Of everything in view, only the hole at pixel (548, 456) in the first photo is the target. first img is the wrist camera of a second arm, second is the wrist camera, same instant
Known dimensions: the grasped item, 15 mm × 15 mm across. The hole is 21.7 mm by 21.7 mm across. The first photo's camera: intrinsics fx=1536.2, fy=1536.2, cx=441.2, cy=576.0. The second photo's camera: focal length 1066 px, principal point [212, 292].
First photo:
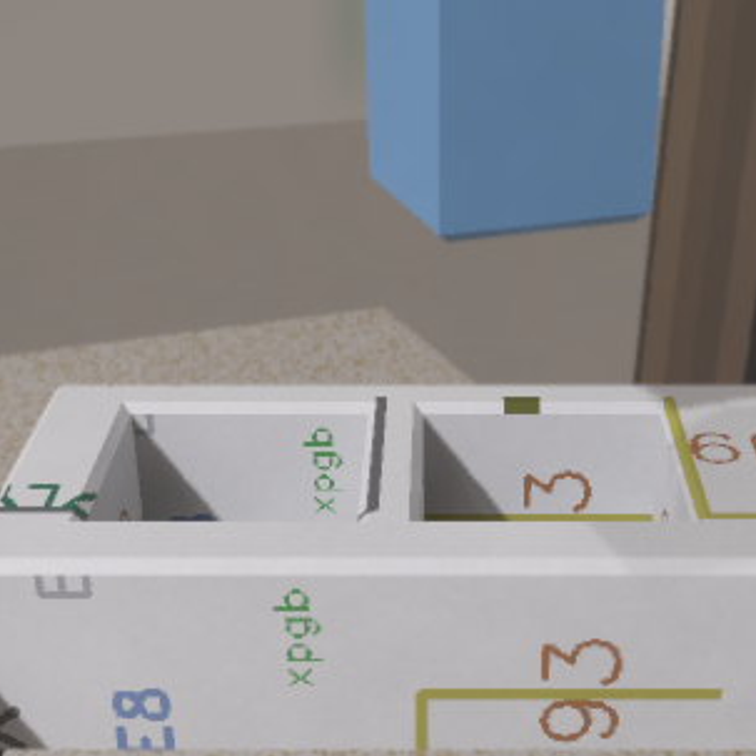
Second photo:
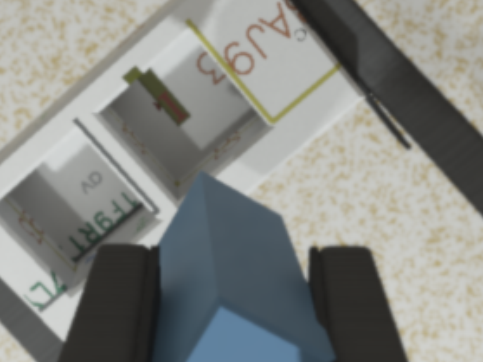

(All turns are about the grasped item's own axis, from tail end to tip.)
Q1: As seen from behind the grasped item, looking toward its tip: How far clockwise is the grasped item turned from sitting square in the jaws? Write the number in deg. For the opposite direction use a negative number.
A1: 30
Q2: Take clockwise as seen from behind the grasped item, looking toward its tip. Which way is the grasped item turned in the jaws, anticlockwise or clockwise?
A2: clockwise
